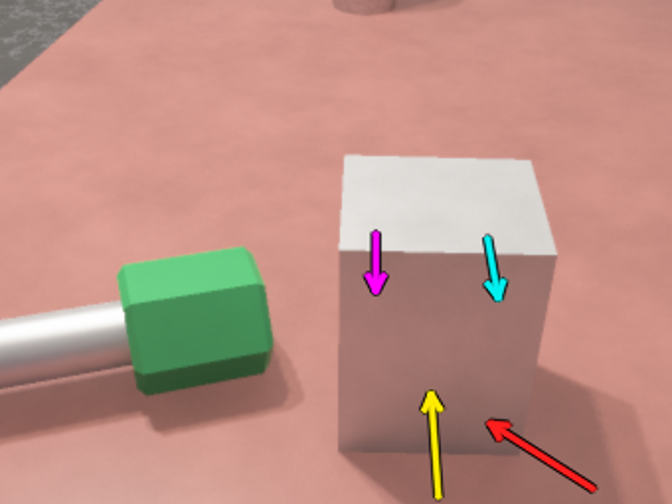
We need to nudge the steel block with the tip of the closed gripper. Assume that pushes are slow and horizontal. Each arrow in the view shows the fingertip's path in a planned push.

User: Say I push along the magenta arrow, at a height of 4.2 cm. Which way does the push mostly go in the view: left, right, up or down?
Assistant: down

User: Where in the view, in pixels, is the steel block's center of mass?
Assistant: (433, 307)

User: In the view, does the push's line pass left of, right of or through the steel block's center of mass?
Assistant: Left of it

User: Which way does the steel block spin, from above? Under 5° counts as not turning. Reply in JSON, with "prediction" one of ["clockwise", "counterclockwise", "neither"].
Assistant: {"prediction": "counterclockwise"}
